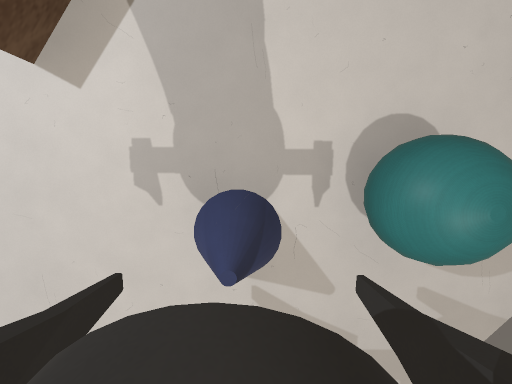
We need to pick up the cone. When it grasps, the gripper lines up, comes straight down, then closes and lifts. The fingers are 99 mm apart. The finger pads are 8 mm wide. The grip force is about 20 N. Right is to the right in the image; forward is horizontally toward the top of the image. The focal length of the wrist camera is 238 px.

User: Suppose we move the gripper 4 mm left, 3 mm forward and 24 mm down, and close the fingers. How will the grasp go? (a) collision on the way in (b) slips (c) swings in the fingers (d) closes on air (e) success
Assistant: e
